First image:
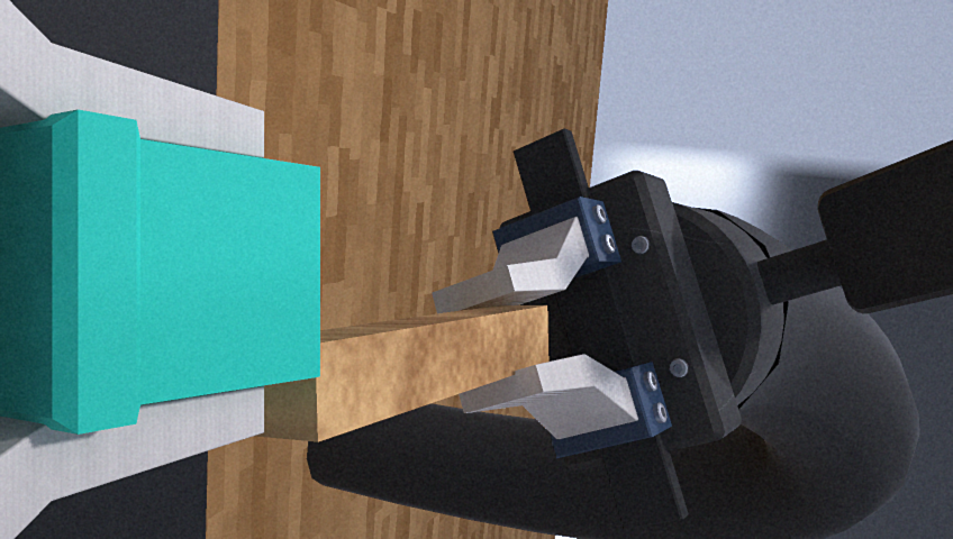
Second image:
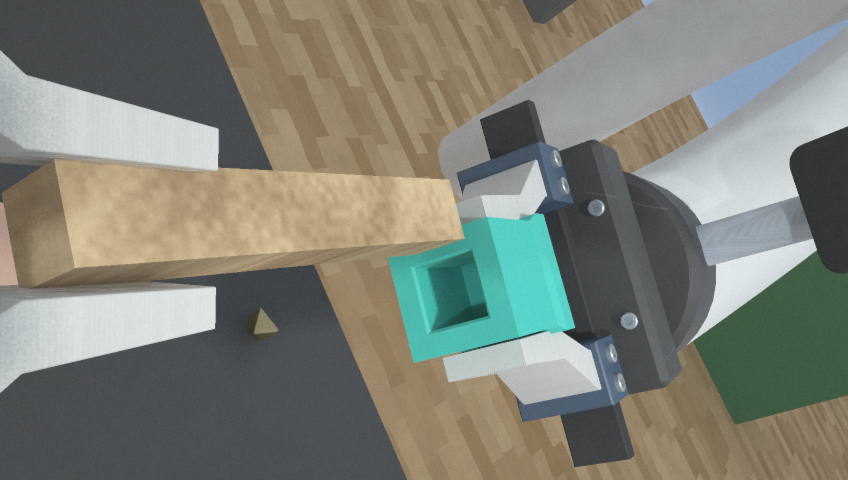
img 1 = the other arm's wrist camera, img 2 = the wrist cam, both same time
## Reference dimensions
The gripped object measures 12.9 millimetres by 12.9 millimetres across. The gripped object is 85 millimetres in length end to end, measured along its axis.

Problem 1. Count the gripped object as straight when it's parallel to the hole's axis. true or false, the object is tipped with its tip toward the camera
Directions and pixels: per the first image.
true
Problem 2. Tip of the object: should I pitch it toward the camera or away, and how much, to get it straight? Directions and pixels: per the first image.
Away, 6°
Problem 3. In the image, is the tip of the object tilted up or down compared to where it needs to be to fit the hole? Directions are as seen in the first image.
down
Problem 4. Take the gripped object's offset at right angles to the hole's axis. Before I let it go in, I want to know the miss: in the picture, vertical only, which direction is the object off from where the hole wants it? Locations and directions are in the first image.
Down
